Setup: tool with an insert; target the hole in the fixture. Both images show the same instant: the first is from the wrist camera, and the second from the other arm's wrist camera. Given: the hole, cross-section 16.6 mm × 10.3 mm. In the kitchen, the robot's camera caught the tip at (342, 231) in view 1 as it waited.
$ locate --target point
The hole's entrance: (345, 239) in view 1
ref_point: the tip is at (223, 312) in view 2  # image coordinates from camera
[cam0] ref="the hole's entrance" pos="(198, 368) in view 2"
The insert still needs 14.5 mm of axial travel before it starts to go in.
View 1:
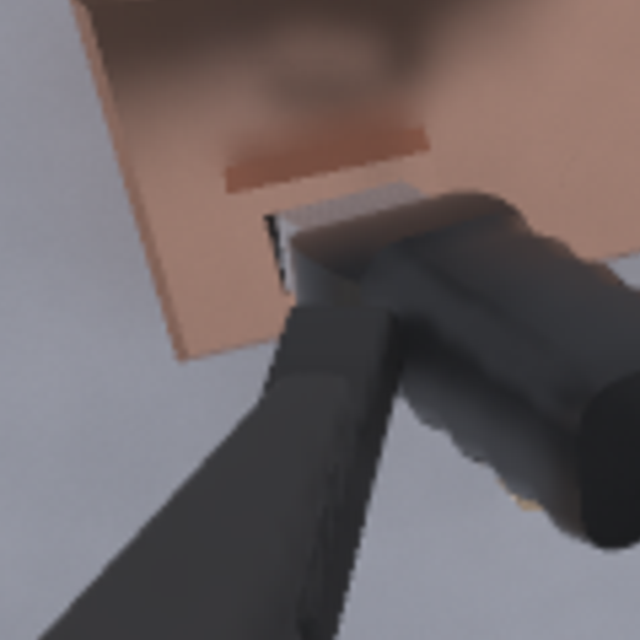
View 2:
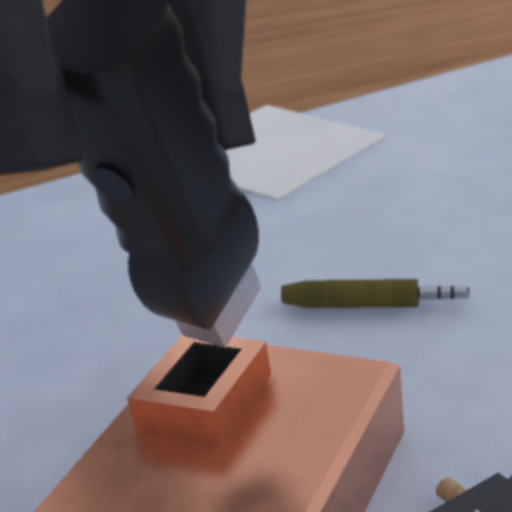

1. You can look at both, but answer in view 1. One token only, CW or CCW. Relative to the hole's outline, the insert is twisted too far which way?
CW
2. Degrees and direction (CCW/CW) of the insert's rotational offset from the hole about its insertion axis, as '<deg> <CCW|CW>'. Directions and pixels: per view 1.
6 CW
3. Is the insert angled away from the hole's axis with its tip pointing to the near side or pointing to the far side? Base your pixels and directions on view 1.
far side
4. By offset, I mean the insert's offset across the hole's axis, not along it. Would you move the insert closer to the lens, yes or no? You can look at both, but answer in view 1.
No
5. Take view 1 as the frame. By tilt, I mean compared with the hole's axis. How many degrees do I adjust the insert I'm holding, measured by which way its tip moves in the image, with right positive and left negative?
21°
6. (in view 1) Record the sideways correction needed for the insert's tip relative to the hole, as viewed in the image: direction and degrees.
Right, 21°
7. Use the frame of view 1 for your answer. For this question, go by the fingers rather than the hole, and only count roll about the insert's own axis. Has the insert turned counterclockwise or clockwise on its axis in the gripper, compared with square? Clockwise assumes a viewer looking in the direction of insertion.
counterclockwise
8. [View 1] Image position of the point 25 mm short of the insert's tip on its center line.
(445, 299)
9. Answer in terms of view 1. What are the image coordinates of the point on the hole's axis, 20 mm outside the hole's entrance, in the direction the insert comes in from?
(359, 313)
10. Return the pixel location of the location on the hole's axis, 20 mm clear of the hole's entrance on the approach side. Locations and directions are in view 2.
(180, 282)
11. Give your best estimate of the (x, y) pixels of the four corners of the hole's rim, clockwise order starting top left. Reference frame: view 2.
(194, 343), (239, 349), (203, 395), (155, 388)
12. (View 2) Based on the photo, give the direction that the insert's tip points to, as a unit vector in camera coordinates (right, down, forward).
[0.05, 0.54, 0.84]
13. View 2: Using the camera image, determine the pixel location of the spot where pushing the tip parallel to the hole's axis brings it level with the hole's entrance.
(234, 374)
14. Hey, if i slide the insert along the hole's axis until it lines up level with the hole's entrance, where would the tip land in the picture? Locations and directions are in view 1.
(333, 181)
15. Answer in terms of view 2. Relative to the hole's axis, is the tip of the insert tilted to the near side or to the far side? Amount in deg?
19° to the far side
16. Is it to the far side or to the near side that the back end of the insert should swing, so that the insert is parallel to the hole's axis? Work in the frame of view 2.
far side
